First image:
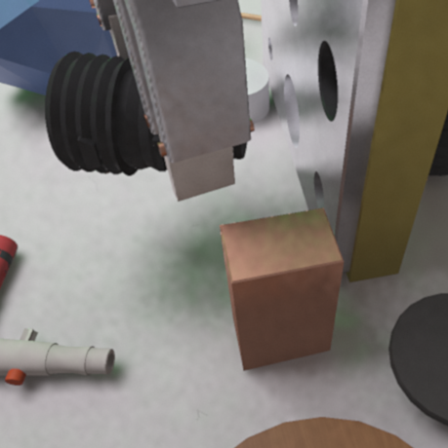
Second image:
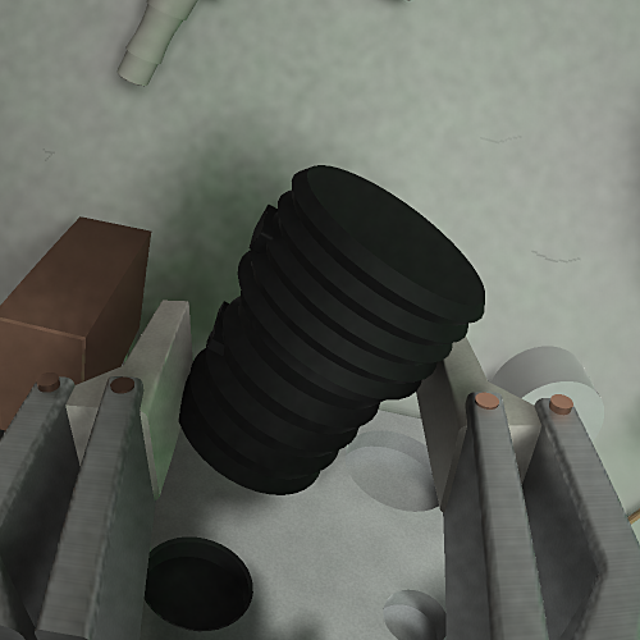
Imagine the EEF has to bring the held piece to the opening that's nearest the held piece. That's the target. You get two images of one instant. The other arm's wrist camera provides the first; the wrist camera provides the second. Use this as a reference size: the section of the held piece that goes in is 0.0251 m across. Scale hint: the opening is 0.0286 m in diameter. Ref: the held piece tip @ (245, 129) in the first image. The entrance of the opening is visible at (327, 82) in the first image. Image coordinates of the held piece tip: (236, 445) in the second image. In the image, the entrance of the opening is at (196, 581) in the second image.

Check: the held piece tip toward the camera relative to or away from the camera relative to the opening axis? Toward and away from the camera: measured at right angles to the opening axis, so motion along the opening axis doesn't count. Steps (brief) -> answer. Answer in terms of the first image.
The first image: tip at (245, 129), opening at (327, 82)
The second image: tip at (236, 445), opening at (196, 581)
Let g be the gap along the axis, d the offset away from the first image's camera, and s the offset downward in the first image
s ≈ 14.9 mm
In the first image it looks 35.1 mm out along the axis: 0.97 g + 0.24 d - 0.01 s = 35.1
In the second image it looks 1.3 mm across the axis (right is positive): 0.76 d - 0.66 s = 1.3
Solving: g = 32.7 mm, d = 14.7 mm
So: away

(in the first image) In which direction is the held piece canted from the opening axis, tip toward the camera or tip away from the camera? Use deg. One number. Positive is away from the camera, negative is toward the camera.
-12

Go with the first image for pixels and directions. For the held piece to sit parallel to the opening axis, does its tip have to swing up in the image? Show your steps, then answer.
Tip at (245, 129)
50 mm back along its center line: (120, 116)
If it were straight, that would be at (116, 143)
The difference has a component of 25.9 px up in the image
At about 2.62 px/mm, that's 25.9 / 2.62 = 9.9 mm
Its rear end leans asin(9.9 / 50) = 11° that way, so its tip points down in the image
So: yes
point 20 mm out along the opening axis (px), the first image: (276, 86)
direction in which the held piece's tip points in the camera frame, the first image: [0.99, 0.09, 0.07]
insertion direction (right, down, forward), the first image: [0.96, -0.16, 0.23]
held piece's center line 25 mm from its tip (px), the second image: (286, 379)
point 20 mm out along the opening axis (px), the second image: (207, 537)
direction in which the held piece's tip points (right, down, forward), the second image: [-0.51, 0.71, 0.49]
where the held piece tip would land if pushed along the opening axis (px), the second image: (215, 525)
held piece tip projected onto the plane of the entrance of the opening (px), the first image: (322, 120)
